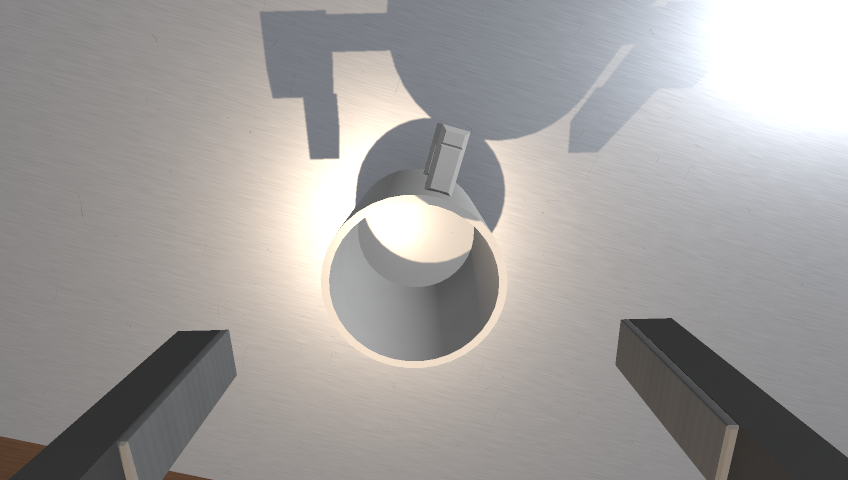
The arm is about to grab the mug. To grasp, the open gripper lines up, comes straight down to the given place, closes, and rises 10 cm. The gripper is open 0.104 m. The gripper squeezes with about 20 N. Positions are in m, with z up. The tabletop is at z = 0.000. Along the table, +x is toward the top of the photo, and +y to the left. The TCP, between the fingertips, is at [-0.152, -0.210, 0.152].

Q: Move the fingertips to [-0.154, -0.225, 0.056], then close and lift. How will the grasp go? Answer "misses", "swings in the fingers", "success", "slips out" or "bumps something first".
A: bumps something first

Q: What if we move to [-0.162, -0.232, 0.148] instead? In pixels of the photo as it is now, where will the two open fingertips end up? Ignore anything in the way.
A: [319, 374] and [681, 365]

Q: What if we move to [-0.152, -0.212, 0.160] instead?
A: [226, 370] and [640, 359]

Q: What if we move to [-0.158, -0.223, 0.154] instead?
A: [279, 376] and [664, 366]

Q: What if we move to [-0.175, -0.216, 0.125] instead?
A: [292, 369] and [591, 361]

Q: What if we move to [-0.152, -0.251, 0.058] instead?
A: [400, 248] and [612, 242]

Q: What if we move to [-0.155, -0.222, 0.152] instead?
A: [278, 361] and [658, 351]
